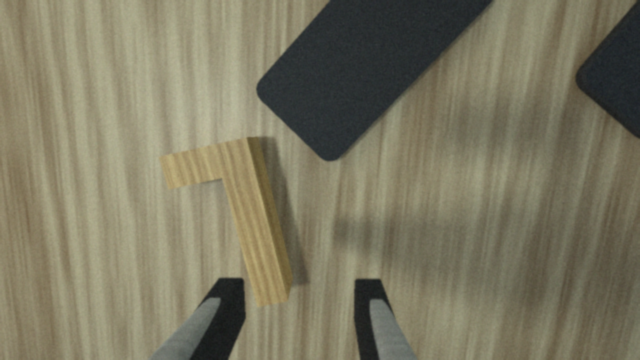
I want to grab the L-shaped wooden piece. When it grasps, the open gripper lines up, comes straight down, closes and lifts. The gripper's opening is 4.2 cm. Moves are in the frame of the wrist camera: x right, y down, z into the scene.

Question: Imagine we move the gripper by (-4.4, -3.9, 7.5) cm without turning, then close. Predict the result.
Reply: A finger hits the L-shaped wooden piece on the way in.

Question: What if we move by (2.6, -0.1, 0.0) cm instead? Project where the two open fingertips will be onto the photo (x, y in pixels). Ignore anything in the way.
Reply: (311, 297) and (420, 298)

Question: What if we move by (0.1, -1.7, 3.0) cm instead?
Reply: (264, 238) and (349, 238)
